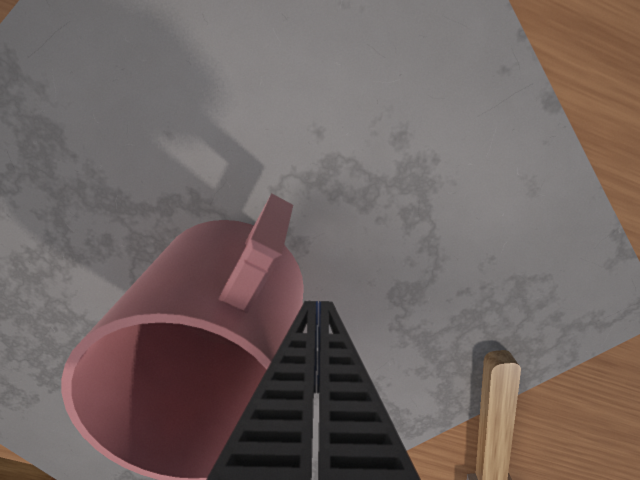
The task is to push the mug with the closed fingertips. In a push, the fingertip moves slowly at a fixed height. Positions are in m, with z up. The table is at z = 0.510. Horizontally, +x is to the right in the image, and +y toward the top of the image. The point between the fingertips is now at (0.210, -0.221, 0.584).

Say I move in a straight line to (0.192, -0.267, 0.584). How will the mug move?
It slides, and turns clockwise by about 30° (seen from above).

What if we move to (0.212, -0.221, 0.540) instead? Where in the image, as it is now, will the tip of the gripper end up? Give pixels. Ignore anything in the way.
(325, 255)

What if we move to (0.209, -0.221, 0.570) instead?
(317, 287)

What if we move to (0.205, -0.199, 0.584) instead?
(304, 252)
